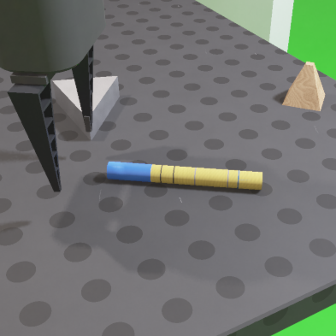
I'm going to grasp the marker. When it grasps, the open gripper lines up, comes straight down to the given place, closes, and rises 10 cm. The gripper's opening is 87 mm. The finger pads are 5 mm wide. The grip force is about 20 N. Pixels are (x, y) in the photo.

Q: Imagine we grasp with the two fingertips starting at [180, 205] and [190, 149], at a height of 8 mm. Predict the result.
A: It's held firmly, and lifts cleanly.
